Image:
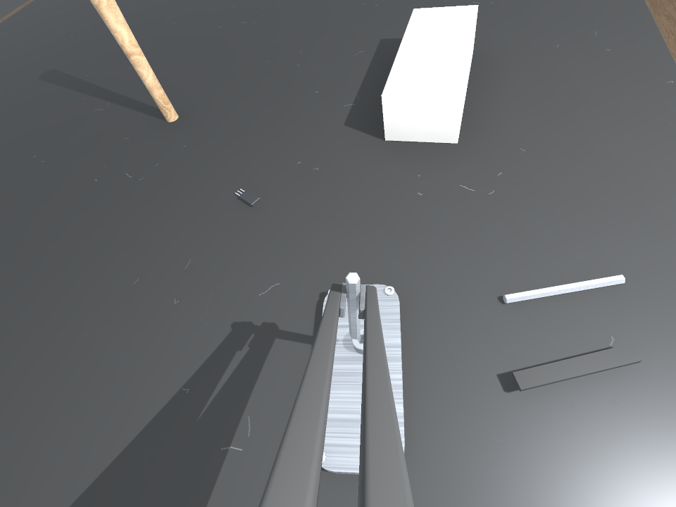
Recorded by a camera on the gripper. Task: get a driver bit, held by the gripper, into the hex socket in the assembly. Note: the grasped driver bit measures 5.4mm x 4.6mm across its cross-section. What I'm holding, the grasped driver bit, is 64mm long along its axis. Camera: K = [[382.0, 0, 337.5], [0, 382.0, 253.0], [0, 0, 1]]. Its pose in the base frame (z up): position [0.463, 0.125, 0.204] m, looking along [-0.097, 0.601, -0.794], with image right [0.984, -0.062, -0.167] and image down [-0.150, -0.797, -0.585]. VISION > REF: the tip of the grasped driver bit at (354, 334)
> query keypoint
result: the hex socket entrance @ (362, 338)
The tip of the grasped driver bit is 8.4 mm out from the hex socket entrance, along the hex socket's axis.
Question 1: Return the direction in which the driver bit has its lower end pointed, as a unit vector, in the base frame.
[-0.11, 0.11, -0.99]
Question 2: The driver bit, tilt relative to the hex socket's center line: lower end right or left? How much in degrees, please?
5 degrees left
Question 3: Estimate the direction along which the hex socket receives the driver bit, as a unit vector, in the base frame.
[0.00, 0.00, -1.00]
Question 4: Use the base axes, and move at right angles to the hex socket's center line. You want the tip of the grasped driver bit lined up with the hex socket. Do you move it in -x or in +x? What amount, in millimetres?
3.1 mm +x
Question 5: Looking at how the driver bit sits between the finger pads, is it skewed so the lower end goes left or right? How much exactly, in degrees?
3 degrees right
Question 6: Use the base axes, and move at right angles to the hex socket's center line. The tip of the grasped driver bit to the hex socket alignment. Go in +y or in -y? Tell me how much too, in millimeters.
1.3 mm +y
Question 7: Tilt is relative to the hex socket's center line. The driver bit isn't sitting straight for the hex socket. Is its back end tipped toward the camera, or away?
Toward
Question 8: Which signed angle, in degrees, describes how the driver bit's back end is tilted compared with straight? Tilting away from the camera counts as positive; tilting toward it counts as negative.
-7°
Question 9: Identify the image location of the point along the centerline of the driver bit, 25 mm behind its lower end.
(354, 317)
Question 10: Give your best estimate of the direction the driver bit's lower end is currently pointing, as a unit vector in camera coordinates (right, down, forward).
[0.05, 0.51, 0.86]
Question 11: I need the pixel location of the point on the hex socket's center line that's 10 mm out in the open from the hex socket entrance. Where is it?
(360, 330)
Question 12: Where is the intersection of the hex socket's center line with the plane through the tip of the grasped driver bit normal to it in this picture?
(360, 331)
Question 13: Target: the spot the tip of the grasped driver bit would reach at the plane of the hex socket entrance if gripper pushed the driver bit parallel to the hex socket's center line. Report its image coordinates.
(356, 341)
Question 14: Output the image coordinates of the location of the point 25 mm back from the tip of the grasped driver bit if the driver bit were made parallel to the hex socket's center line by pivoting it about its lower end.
(347, 312)
